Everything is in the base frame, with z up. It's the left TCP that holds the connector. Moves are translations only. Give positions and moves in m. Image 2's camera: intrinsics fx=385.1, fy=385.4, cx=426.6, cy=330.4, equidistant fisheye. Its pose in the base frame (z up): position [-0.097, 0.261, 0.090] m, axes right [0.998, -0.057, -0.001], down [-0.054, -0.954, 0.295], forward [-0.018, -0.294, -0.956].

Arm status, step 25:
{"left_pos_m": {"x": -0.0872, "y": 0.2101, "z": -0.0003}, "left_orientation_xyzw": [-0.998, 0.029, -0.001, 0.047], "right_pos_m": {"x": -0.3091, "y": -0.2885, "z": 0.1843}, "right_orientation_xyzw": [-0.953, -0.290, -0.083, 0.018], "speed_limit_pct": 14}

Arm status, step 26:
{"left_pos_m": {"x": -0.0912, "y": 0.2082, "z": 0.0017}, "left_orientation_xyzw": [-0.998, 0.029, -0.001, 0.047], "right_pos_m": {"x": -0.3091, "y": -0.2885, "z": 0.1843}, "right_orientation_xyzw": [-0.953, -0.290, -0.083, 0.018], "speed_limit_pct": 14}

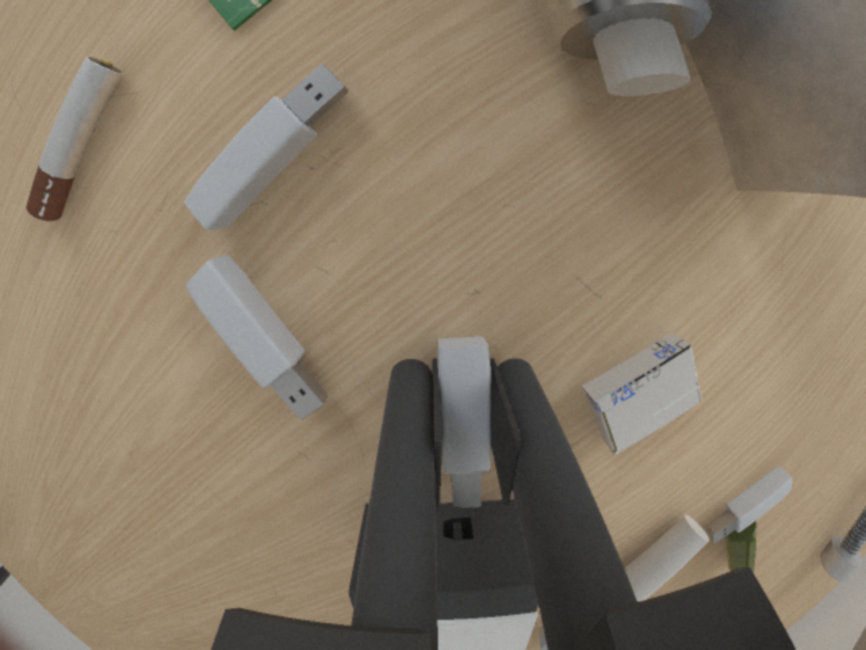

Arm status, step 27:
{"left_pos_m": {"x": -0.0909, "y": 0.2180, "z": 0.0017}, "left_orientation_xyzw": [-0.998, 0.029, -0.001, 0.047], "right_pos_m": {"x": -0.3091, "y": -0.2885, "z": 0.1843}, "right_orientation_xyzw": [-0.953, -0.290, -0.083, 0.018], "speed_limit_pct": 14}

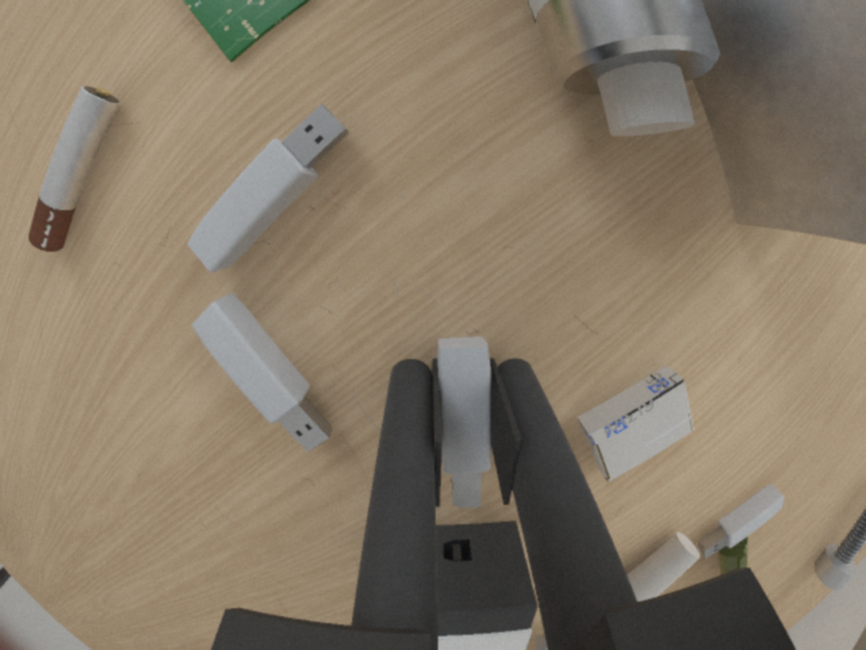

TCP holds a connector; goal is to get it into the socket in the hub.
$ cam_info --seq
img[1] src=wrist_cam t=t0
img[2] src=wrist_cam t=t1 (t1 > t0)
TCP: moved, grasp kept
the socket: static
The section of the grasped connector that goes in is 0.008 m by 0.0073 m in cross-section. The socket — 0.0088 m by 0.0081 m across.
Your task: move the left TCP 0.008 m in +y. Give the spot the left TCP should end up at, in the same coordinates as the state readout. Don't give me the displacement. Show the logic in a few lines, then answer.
Now at {"x": -0.0909, "y": 0.2180, "z": 0.0017}
Move by {"x": 0.0000, "y": 0.0080, "z": 0.0000}
x: -0.0909 + 0.0000 = -0.0909
y: 0.2180 + 0.0080 = 0.2260
z: 0.0017 + 0.0000 = 0.0017
Answer: {"x": -0.0909, "y": 0.2260, "z": 0.0017}
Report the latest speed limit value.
14%
